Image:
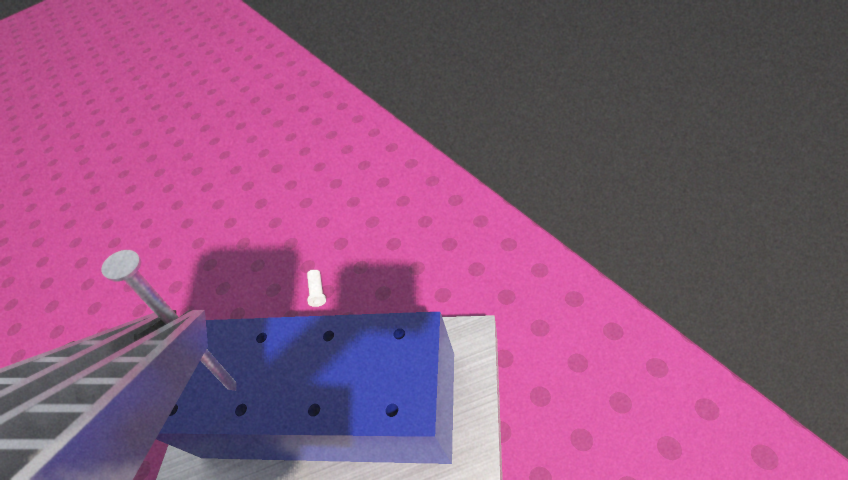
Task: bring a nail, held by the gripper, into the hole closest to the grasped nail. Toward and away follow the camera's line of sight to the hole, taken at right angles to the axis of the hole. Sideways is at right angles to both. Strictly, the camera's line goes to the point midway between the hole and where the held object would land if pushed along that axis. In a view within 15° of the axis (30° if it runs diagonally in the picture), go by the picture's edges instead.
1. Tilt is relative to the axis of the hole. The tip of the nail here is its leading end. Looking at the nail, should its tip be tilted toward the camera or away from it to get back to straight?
toward
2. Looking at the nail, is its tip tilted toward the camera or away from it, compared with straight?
away
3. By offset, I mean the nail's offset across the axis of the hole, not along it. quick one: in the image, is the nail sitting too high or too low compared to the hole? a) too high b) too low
a
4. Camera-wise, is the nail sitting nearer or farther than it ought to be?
nearer
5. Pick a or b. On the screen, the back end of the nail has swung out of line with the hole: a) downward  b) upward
b
